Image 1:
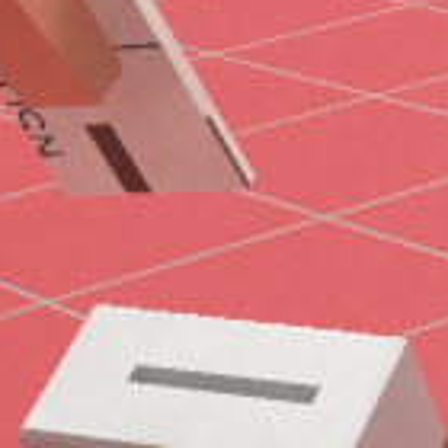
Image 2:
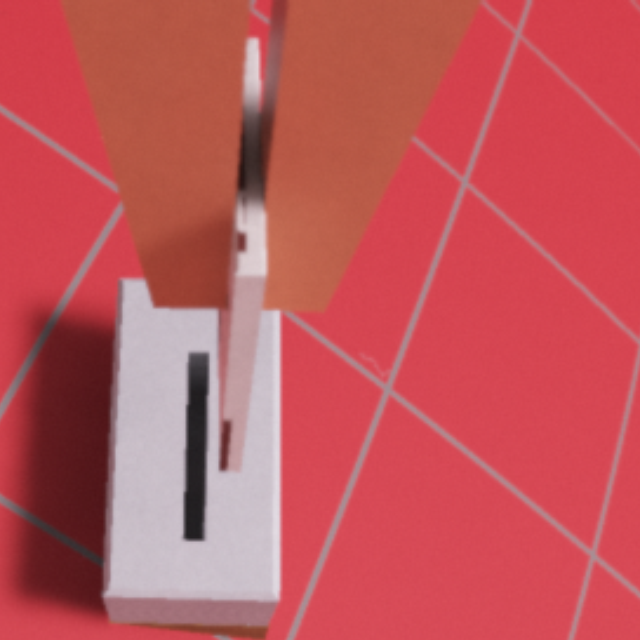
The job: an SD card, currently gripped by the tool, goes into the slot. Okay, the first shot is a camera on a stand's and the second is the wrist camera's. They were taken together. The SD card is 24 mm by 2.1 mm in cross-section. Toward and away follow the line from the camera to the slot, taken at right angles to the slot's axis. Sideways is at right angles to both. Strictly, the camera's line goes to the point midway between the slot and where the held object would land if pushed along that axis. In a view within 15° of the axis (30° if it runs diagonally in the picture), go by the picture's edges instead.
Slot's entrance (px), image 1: (222,384)
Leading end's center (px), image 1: (160,187)
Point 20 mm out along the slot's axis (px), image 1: (164,263)
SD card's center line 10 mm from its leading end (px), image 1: (118,119)
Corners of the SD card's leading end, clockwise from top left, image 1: (76,184), (256,177), (248,191), (67,197)
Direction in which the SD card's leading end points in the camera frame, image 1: [0.37, 0.69, 0.62]
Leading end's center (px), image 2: (228,362)
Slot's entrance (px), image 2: (196,443)
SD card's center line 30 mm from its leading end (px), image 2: (246,161)
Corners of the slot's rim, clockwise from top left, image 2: (187,351), (209,352), (205,541), (182,540)
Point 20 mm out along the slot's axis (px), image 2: (200,381)
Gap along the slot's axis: 29.2 mm
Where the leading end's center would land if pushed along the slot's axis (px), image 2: (218,457)
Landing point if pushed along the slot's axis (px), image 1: (244,368)
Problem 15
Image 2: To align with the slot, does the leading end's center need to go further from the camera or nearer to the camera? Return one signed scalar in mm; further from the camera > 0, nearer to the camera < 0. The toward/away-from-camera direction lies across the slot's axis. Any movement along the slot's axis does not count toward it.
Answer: 1.5
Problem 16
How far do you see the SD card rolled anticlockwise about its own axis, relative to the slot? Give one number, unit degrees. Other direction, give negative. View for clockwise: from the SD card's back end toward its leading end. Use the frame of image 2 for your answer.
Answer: 1
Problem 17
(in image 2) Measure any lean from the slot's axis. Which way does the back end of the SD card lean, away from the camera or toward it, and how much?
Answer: Away from the camera, 8 degrees.
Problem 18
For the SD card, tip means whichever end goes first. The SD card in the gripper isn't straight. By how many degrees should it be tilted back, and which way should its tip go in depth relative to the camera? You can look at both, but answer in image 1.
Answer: 5°, tip away from the camera
